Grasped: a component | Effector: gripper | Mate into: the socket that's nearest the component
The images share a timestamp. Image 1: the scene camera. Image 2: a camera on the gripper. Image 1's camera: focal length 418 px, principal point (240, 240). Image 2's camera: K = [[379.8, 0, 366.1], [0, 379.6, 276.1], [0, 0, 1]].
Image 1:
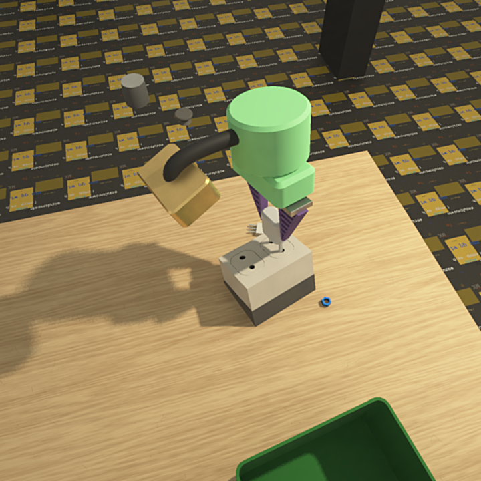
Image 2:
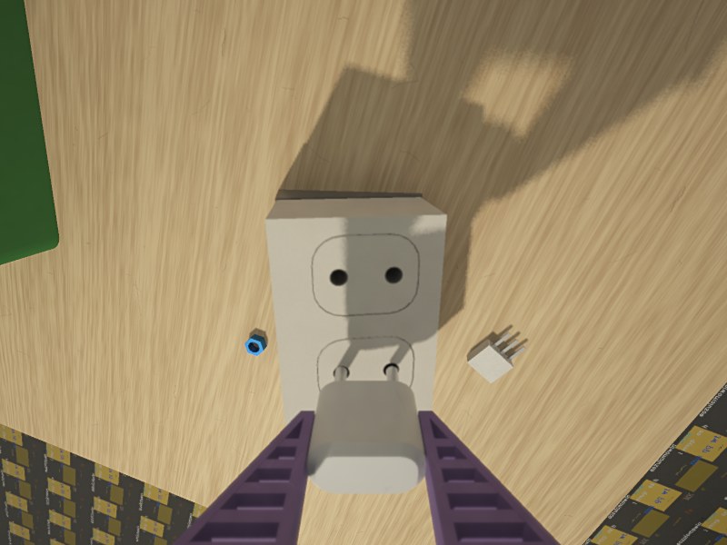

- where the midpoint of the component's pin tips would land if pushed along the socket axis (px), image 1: (275, 246)
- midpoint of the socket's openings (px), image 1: (276, 245)
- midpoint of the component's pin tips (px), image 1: (275, 245)
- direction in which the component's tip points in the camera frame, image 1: [0.09, 0.68, 0.73]
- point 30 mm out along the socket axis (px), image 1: (273, 224)

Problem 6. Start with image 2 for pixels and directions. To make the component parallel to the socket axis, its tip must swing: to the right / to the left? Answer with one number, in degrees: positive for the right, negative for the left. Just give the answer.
-7

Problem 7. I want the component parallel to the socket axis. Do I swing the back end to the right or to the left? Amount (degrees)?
7° right
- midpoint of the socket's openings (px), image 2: (366, 371)
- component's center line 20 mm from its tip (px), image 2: (366, 407)
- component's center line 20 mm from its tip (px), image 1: (274, 232)

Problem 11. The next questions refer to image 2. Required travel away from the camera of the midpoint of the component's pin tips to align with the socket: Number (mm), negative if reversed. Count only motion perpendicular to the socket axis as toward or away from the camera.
+1.4

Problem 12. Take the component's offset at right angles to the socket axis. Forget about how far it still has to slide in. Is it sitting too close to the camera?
Yes
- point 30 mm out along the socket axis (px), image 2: (377, 429)
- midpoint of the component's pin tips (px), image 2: (366, 370)
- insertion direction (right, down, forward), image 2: [-0.12, -0.36, 0.93]
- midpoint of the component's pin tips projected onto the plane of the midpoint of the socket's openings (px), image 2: (366, 368)
